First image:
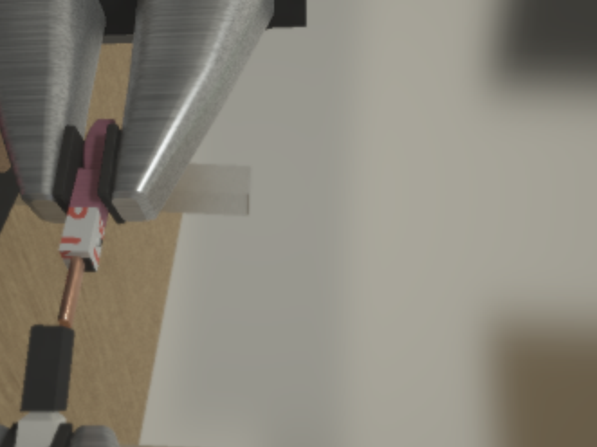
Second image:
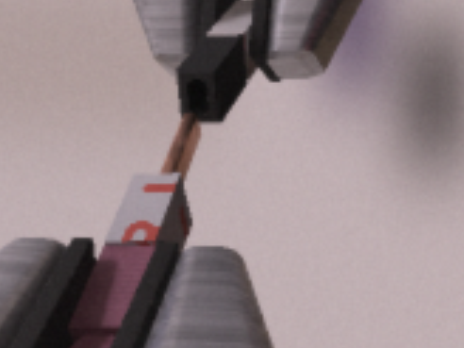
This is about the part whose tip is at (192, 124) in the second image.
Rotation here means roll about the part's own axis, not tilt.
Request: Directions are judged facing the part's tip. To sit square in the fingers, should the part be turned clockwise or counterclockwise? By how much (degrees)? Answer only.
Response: counterclockwise, 5.5°

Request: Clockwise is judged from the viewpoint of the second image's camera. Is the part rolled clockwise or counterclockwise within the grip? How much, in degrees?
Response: counterclockwise, 5.5°

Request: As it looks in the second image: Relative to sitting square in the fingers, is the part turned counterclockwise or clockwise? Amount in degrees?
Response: counterclockwise, 5.5°
